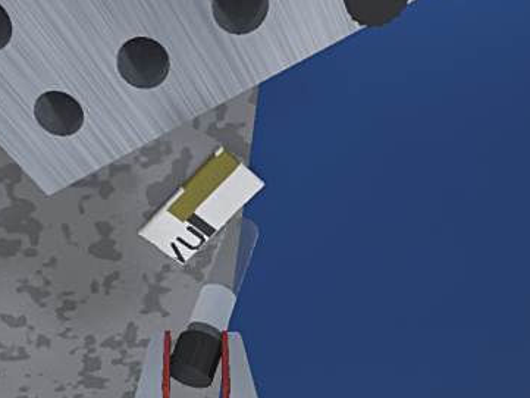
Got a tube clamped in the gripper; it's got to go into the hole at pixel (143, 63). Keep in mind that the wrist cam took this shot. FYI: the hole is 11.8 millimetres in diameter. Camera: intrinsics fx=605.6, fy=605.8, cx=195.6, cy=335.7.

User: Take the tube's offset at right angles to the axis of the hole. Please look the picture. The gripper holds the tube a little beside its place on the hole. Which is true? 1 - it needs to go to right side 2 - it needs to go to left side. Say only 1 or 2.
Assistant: 2
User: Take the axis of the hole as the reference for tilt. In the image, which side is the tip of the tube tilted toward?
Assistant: Right
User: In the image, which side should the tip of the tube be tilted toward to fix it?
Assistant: Left
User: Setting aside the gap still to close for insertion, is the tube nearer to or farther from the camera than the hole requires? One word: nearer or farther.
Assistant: farther
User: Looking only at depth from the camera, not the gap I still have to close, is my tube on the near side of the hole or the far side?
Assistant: It's on the far side.
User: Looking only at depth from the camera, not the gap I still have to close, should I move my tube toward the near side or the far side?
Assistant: Toward the near side.
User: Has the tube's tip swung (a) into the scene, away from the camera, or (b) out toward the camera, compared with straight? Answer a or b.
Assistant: b
